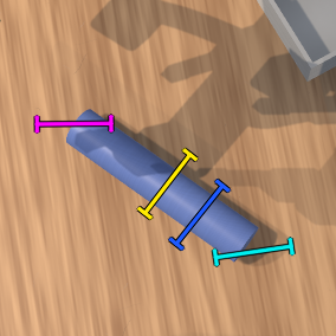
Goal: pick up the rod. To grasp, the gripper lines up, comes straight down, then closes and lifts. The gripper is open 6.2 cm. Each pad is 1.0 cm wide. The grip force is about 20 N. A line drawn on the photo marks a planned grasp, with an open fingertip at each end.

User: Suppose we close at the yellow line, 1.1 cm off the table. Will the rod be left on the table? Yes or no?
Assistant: No
